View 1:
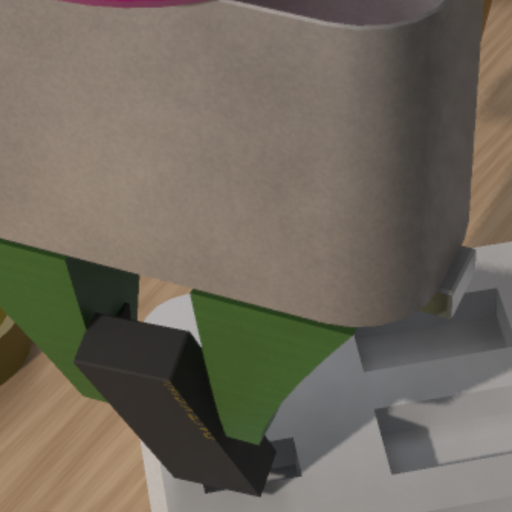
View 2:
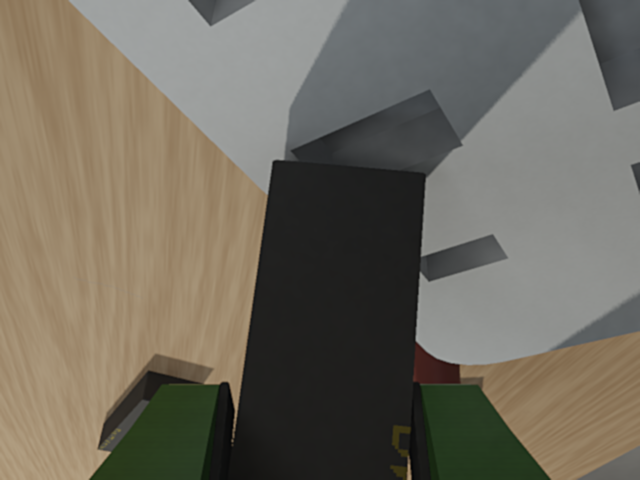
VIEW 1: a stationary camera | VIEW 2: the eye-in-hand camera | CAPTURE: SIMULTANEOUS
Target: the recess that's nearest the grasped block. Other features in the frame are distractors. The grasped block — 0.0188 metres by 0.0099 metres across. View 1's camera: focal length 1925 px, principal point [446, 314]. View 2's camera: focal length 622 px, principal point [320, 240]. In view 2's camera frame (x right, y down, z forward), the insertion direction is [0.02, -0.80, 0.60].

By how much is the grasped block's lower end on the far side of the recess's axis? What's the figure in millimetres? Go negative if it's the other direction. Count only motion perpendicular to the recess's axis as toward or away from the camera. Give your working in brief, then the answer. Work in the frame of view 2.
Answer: View 2: tip at [348, 180], recess at [375, 148]
View 1: tip at [225, 465], recess at [249, 465]
Let g be the gap along the axis, d the offset away from view 2's camera, and s the offset to the right in view 2
s ≈ -3.7 mm
In view 2 it looks 3.9 mm out along the axis: 0.7 g + 0.71 d + 0.02 s = 3.9
In view 1 it looks 0.5 mm out along the axis: 0.64 g - 0.7 d - 0.31 s = 0.5
Solving: g = 2.5 mm, d = 3.2 mm
Answer: 3.2
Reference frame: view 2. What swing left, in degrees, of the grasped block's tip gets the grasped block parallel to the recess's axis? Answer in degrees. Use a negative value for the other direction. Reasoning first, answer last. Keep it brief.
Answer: Tip at [348, 180]
30 mm back along its center line: [324, 419]
If it were straight, that would be at [350, 400]
The difference has a component of 30.8 px left
At about 9.24 px/mm, that's 30.8 / 9.24 = 3.3 mm
Its rear end leans asin(3.3 / 30) = 6° that way, so its tip points right
Answer: 6
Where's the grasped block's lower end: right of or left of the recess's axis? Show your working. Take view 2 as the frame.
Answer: Tip at [348, 180], recess at [375, 148]
Gap along the axis ≈ 2.5 mm
Pushed straight in, it lands at [348, 166]
Its miss has a component of 28.3 px left
Scale that way ≈ 7.72 px/mm
Offset = 28.3 / 7.72 = 3.7 mm
Answer: left
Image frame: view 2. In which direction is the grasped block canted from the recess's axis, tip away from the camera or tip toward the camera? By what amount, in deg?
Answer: 20 degrees toward
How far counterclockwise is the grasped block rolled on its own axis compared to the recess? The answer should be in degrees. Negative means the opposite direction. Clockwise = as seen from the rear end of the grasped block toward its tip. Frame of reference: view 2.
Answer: -32
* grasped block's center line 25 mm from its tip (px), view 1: [186, 415]
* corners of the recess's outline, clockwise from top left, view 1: [197, 453], [293, 437], [302, 476], [204, 493]
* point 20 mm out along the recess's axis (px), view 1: [241, 398]
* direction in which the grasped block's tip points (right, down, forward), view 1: [0.19, 0.44, 0.88]
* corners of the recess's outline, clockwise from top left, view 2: [290, 150], [429, 89], [463, 145], [331, 196]
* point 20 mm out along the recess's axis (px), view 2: [382, 279]
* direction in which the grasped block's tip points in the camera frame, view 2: [0.11, -0.95, 0.29]
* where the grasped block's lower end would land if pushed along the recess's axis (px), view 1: [227, 473]
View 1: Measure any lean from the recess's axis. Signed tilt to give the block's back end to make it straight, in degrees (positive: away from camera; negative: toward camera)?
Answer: +15°
